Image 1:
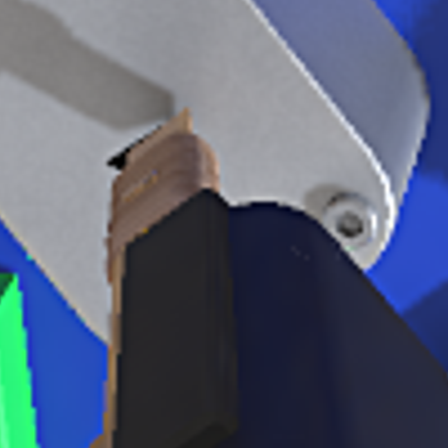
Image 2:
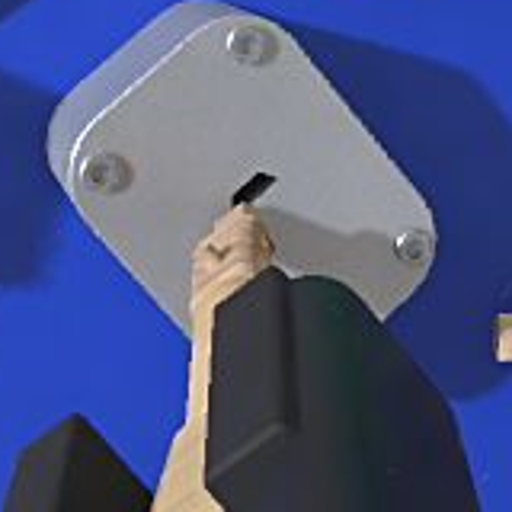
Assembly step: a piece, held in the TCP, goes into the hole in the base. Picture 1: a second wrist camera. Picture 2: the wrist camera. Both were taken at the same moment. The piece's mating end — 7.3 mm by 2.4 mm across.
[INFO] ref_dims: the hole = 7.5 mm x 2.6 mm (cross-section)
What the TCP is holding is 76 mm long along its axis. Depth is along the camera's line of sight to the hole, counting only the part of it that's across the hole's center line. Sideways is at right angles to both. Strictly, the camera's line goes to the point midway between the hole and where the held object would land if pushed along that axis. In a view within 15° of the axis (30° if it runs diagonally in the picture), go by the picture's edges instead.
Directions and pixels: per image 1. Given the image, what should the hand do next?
Swing the piece's tail end 9.9° left and 13.0° to the far side, pivoting on its tip. Move the piece 1 mm left and 4 mm to the far side. Then push it straight in.
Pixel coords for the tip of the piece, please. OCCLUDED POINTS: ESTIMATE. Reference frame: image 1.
(165, 138)
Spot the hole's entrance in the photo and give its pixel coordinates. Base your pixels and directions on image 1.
(142, 153)
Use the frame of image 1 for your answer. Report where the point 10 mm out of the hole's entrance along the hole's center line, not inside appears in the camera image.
(112, 205)
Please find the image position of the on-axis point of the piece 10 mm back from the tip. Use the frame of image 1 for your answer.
(165, 178)
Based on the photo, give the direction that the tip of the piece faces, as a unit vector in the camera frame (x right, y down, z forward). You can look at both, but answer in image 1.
[0.01, -0.21, 0.98]
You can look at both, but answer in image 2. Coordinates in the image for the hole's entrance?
(250, 191)
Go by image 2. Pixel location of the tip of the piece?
(234, 219)
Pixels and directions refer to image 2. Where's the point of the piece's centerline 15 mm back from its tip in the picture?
(232, 262)
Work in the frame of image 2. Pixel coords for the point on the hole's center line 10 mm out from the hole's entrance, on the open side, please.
(271, 208)
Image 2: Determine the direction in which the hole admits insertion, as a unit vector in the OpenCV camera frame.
[-0.24, -0.09, 0.97]
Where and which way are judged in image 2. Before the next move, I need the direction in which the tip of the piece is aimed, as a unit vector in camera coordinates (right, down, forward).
[0.01, -0.21, 0.98]
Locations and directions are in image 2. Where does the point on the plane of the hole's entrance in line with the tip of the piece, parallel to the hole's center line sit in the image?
(230, 215)
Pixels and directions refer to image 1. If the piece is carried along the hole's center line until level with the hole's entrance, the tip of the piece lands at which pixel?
(171, 128)
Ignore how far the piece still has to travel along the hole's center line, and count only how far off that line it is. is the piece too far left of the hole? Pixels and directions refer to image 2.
yes
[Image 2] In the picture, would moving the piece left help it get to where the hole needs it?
No
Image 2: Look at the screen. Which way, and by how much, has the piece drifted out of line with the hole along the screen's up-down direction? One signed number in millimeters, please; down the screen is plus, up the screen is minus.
+3 mm
